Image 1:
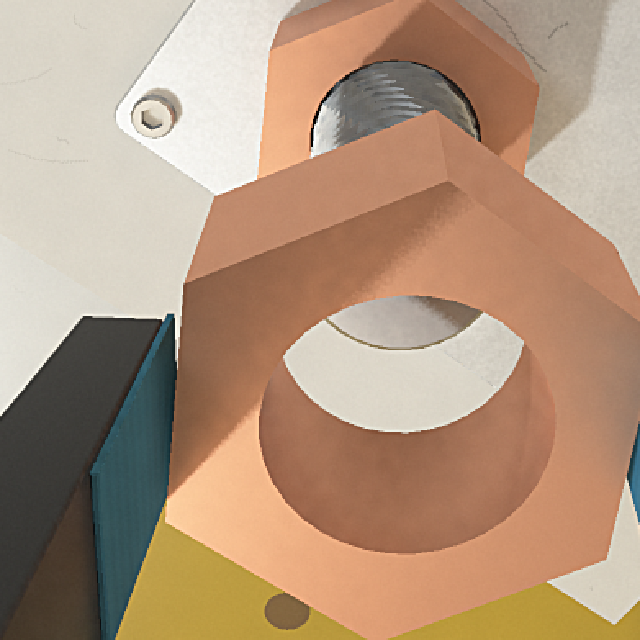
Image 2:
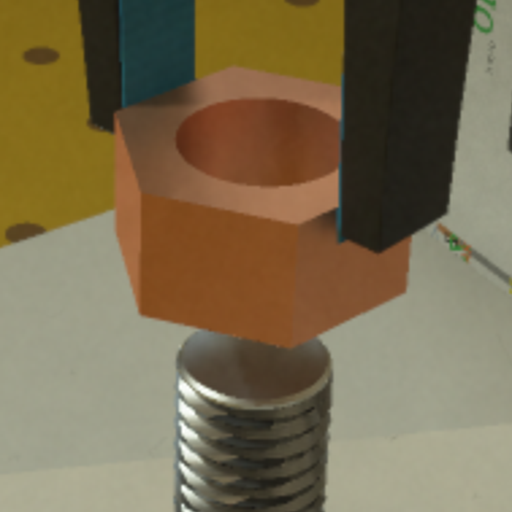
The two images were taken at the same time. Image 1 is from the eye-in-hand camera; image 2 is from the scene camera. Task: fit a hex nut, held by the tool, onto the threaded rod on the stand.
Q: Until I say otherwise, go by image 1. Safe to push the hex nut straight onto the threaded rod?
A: Yes. It's lined up and straight, so push it straight on.
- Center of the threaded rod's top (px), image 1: (401, 260)
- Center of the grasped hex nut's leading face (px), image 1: (402, 323)
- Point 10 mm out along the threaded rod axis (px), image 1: (403, 298)
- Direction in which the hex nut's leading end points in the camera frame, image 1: [-0.08, -0.38, 0.92]
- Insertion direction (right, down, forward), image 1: [-0.07, -0.38, 0.92]
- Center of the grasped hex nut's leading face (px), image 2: (258, 263)
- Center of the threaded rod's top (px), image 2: (255, 357)
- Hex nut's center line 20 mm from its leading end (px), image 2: (263, 143)
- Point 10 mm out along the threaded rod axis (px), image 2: (257, 301)
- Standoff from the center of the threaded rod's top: 16.6 mm
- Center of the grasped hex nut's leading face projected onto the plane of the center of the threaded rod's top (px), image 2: (254, 356)
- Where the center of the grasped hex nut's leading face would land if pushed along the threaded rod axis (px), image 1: (399, 259)
